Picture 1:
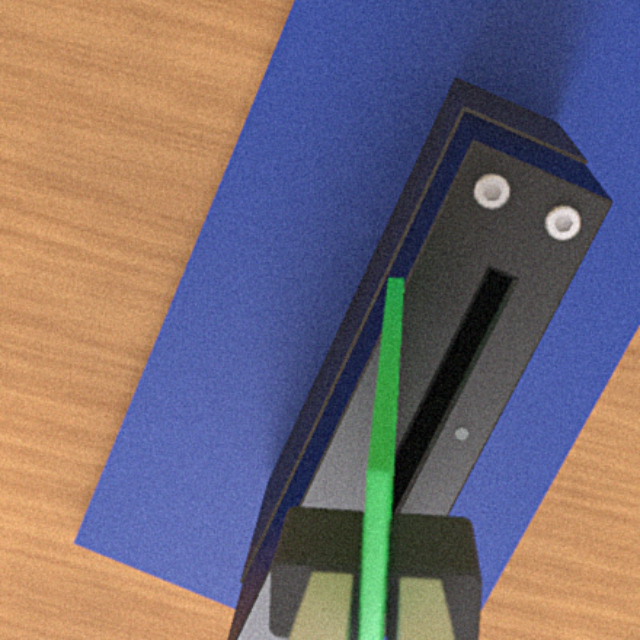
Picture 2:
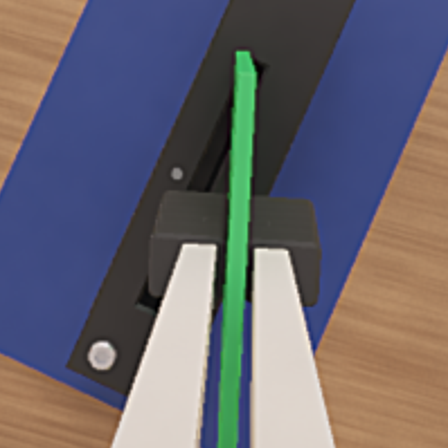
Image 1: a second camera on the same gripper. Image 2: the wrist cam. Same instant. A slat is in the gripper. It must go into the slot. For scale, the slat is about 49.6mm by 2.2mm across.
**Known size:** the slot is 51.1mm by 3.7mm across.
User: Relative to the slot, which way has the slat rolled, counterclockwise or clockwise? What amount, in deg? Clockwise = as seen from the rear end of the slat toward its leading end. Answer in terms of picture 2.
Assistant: Counterclockwise, 21 deg
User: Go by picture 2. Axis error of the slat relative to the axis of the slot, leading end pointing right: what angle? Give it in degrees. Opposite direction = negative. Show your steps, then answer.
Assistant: Leading end at [235, 182]
50 mm back along its center line: [236, 269]
If it were straight, that would be at [232, 277]
The difference has a component of 4.2 px right
At about 7.95 px/mm, that's 4.2 / 7.95 = 0.5 mm
Its rear end leans asin(0.5 / 50) = 1° that way, so its leading end points left
=> -1
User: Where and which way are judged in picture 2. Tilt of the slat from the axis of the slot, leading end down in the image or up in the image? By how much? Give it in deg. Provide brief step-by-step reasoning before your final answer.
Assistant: Leading end at [235, 182]
50 mm back along its center line: [236, 269]
If it were straight, that would be at [232, 277]
The difference has a component of 8.2 px up in the image
At about 8.09 px/mm, that's 8.2 / 8.09 = 1.0 mm
Its rear end leans asin(1.0 / 50) = 1° that way, so its leading end points down in the image
=> Down, 1 deg
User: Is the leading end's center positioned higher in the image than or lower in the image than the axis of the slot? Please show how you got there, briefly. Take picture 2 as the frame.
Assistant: Leading end at [235, 182], slot at [202, 185]
Gap along the axis ≈ 2.1 mm
Pushed straight in, it lands at [235, 180]
Its miss has a component of 5.3 px up in the image
Scale that way ≈ 5.29 px/mm
Offset = 5.3 / 5.29 = 1.0 mm
=> Higher
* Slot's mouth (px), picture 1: [429, 419]
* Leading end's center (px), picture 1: [388, 431]
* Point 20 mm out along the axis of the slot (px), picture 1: [431, 489]
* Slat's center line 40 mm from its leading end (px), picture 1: [374, 608]
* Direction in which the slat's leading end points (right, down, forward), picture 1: [0.06, -0.28, 0.96]
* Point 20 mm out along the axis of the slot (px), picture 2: [196, 214]
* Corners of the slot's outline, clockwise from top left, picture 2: [248, 59], [265, 67], [156, 313], [138, 304]
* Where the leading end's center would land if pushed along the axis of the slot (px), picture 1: [388, 424]
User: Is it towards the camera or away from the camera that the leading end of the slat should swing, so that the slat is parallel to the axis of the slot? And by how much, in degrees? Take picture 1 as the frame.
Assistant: Away, 1 deg
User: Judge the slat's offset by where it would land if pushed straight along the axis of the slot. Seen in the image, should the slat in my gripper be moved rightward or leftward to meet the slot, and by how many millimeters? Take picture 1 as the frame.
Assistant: Rightward, 6.3 mm
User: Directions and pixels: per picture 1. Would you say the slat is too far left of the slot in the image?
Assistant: Yes
